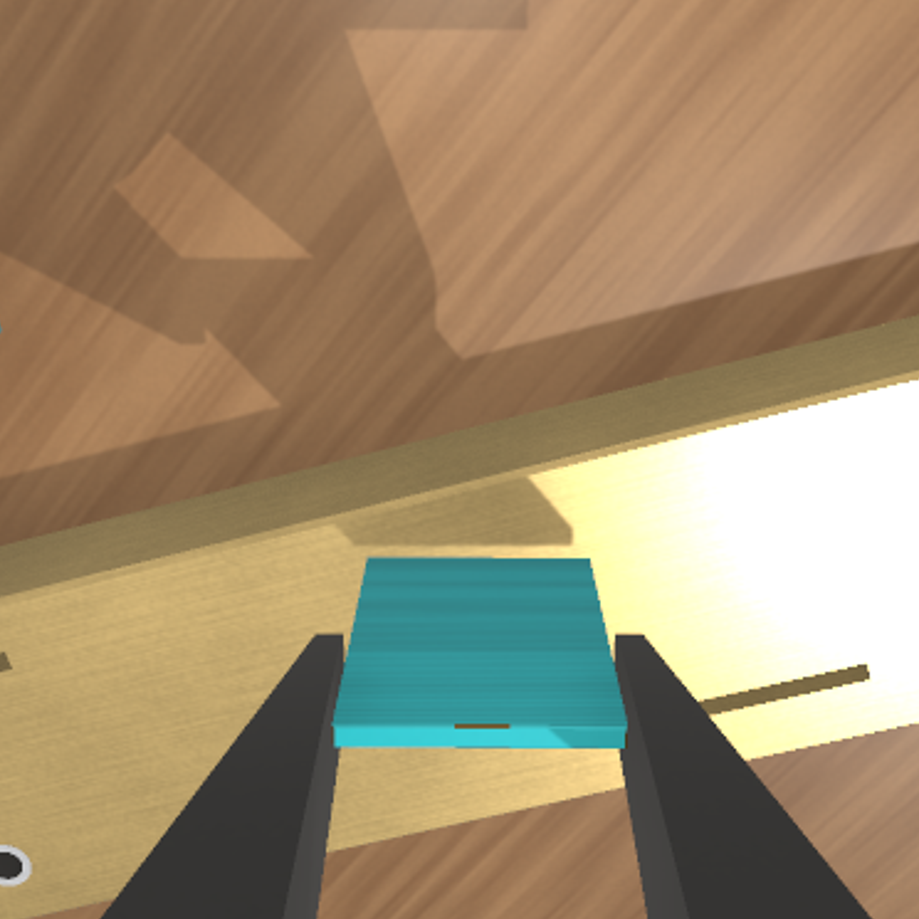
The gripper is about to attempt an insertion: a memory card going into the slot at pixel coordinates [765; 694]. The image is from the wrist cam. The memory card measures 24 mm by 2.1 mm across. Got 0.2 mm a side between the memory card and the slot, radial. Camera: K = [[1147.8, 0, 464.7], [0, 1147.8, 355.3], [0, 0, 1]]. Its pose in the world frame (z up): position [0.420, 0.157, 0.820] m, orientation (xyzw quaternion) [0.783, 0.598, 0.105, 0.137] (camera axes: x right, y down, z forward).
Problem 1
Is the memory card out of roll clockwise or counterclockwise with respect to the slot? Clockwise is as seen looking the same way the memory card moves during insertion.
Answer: Clockwise

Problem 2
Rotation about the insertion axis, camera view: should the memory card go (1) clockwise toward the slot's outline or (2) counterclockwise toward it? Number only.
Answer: 2

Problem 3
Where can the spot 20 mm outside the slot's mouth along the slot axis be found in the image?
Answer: (814, 818)

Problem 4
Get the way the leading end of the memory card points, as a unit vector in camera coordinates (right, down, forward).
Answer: [0.01, -0.26, 0.97]

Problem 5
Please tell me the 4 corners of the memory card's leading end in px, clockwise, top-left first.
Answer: (367, 556), (589, 557), (589, 575), (367, 574)

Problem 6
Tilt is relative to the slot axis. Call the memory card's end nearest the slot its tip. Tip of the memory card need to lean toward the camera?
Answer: Yes

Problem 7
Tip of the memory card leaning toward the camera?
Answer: No

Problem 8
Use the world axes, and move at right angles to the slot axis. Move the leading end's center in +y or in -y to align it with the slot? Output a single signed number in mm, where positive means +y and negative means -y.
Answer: 27.2

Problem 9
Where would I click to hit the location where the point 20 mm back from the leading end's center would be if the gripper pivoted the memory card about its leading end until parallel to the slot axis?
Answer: (480, 677)

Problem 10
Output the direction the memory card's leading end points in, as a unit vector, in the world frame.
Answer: [0.08, -0.01, -1.00]

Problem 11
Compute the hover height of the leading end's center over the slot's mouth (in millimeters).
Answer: 3.2

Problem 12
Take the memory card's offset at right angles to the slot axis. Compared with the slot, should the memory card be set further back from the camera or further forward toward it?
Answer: Further back

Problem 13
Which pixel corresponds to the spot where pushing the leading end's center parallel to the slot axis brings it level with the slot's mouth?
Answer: (478, 551)

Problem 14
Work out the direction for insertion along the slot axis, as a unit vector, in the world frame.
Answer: [0.00, 0.00, -1.00]

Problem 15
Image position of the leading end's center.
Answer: (478, 565)

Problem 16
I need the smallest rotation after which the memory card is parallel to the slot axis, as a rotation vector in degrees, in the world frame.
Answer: [1, 5, 0]
